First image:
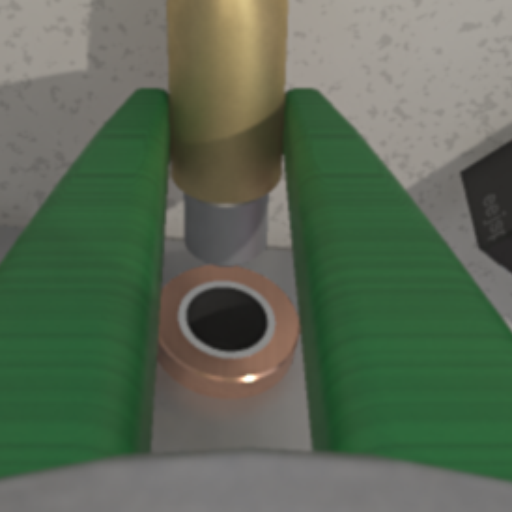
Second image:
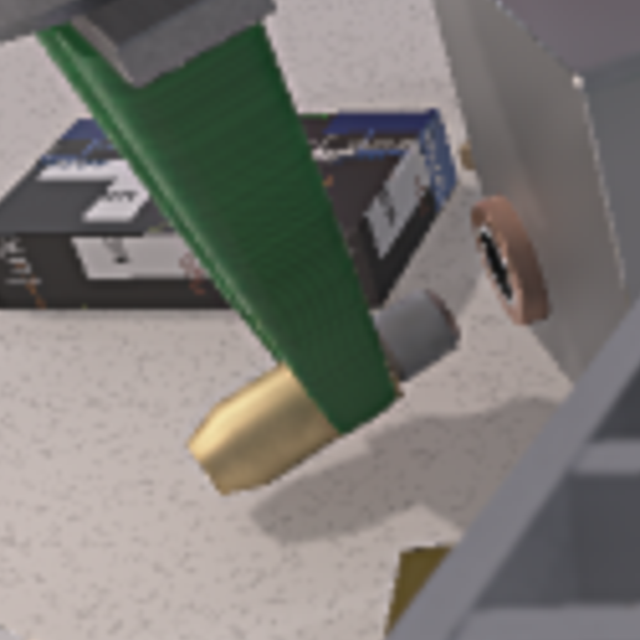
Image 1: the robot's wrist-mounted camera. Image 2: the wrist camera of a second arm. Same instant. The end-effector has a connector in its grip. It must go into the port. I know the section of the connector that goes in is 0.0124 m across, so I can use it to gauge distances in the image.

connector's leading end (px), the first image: (225, 249)
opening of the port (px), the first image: (226, 318)
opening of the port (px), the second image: (497, 266)
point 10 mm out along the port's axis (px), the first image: (235, 275)
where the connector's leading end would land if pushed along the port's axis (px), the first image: (217, 296)
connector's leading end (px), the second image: (446, 313)
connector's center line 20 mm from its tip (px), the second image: (347, 377)
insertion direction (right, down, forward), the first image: [-0.12, 0.75, 0.65]
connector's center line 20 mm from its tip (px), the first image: (226, 135)
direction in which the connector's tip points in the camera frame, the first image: [0.00, 0.85, 0.53]
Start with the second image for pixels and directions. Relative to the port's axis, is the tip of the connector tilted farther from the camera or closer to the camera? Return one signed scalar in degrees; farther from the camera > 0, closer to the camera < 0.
1
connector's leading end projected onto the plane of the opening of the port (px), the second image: (505, 290)
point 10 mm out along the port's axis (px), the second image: (443, 287)
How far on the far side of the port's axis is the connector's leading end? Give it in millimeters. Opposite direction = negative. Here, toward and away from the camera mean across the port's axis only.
0.8
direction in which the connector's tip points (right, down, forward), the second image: [0.78, -0.54, 0.31]
